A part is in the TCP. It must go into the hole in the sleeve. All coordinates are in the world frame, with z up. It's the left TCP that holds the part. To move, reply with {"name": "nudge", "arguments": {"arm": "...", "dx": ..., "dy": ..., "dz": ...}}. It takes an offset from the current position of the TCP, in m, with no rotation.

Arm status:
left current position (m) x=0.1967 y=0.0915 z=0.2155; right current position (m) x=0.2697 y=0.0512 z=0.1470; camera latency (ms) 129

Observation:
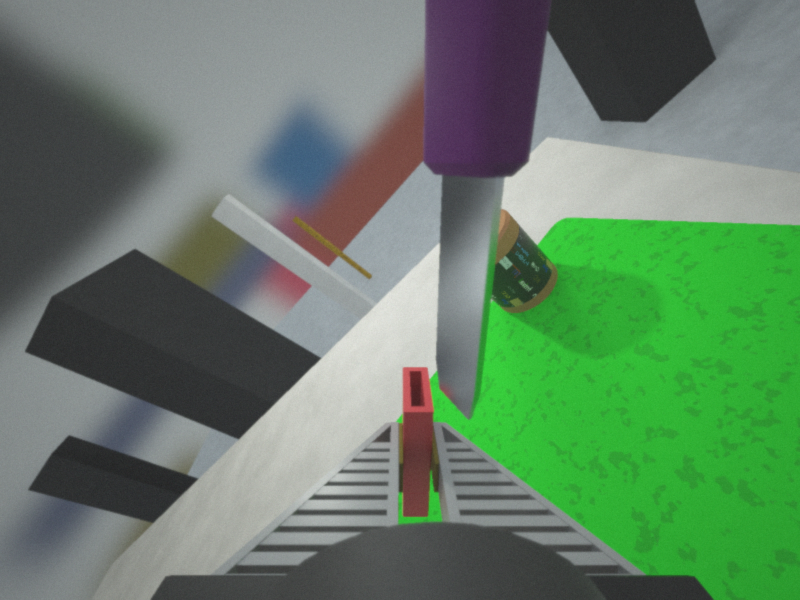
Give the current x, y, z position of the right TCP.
x=0.2697 y=0.0512 z=0.1470
